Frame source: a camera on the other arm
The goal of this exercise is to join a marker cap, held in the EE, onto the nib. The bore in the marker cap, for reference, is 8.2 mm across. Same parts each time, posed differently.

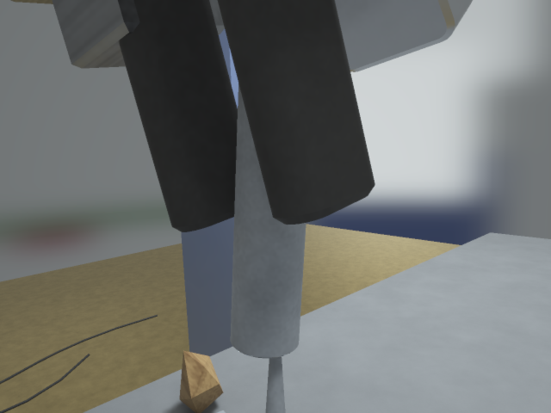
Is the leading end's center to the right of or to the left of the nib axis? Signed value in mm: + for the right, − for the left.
-1.8
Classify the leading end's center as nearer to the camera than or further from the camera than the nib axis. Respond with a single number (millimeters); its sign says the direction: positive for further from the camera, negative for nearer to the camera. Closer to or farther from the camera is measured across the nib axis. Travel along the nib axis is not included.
-2.0
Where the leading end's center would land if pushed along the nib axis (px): (264, 360)

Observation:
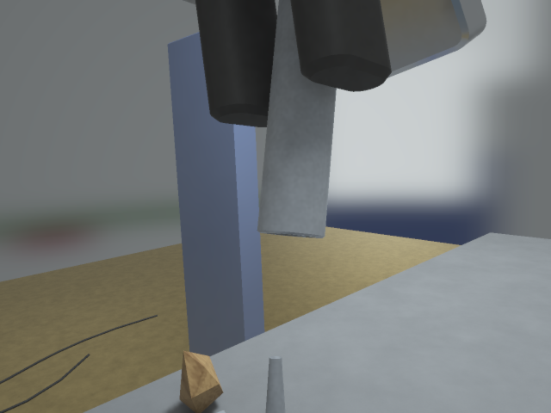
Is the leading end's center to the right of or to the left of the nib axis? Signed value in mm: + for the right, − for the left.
2.5
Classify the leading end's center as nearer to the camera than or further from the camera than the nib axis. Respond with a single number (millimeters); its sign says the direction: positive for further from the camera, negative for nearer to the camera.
-3.3
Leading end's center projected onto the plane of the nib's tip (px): (291, 362)

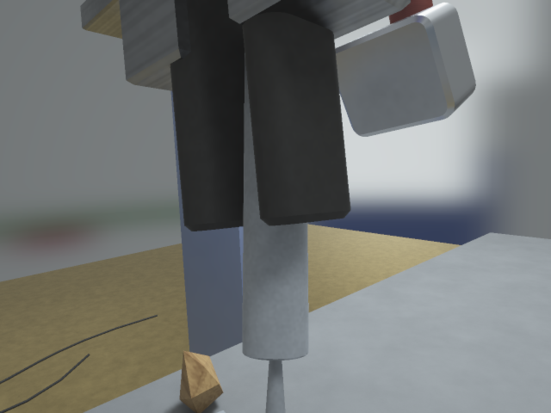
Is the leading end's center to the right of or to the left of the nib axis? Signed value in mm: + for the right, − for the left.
0.0
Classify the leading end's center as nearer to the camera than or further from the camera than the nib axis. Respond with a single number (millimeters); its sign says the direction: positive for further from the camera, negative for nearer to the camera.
0.0
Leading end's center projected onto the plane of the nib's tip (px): (275, 357)

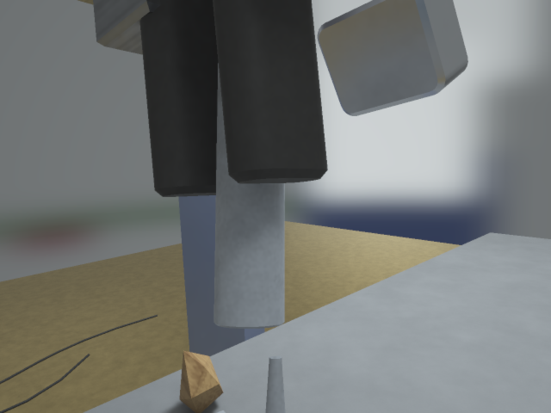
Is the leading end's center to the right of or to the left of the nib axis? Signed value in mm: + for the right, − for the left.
-4.2
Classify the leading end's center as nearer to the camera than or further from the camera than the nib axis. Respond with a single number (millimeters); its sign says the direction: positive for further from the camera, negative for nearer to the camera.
-4.4
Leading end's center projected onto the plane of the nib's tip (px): (249, 364)

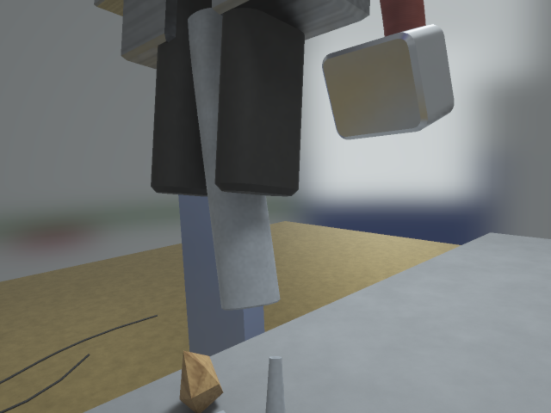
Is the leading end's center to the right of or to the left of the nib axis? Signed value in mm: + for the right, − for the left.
-4.3
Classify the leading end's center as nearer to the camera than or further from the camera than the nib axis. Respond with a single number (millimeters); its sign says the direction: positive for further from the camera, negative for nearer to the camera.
8.7
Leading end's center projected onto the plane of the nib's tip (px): (250, 346)

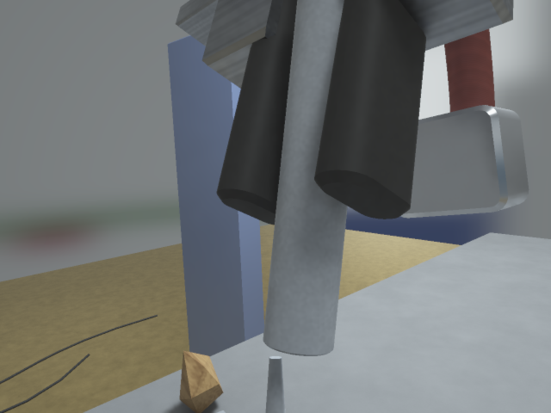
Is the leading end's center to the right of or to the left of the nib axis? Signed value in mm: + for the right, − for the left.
3.6
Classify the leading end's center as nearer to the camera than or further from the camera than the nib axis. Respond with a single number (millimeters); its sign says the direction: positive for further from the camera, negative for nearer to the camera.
-4.4
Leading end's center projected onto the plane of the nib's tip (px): (298, 364)

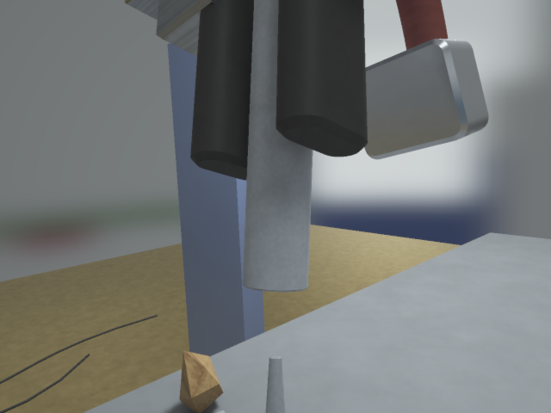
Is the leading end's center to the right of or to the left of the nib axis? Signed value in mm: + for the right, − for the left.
-0.1
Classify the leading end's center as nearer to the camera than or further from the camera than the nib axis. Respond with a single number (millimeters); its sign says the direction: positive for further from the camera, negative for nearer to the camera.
0.0
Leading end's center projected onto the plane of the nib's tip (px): (275, 357)

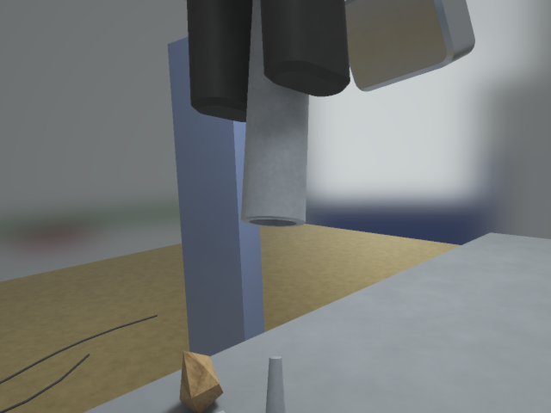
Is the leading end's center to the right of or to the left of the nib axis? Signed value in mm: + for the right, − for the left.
-0.4
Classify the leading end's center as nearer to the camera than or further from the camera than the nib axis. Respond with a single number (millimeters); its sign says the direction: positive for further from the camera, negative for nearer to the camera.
-0.4
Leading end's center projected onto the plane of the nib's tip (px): (272, 358)
